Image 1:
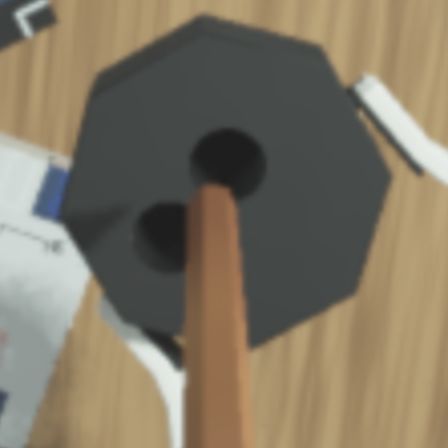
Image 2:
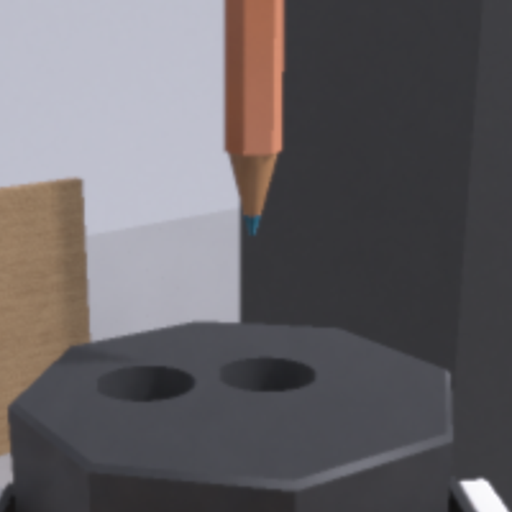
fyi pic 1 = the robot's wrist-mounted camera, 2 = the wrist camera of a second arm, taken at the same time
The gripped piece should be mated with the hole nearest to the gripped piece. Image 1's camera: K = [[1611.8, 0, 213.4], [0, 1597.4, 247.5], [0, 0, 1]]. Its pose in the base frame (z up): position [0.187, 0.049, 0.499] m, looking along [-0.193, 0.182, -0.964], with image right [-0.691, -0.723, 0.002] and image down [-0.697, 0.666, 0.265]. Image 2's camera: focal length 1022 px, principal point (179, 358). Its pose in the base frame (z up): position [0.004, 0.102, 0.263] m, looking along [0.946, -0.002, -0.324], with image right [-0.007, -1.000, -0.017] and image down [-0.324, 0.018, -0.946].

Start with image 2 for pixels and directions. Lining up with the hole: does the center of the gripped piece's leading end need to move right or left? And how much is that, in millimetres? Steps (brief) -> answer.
Leading end at (251, 234), hole at (266, 374)
Gap along the axis ≈ 19.5 mm
Pushed straight in, it lands at (250, 369)
Its miss has a component of 15.9 px left
Scale that way ≈ 7.08 px/mm
Offset = 15.9 / 7.08 = 2.2 mm
So: 2.2 mm right
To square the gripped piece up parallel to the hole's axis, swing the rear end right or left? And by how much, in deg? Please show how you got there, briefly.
Leading end at (251, 234)
20 mm back along its center line: (253, 83)
If it were straight, that would be at (253, 83)
The difference has a component of 0.0 px left
At about 7.72 px/mm, that's 0.0 / 7.72 = 0.0 mm
Its rear end leans asin(0.0 / 20) = 0° that way
So: 0°
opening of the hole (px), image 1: (227, 165)
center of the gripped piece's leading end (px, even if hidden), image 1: (211, 190)
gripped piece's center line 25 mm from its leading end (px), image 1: (212, 227)
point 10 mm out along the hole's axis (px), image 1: (228, 178)
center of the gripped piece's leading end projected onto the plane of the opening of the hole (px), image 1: (211, 164)
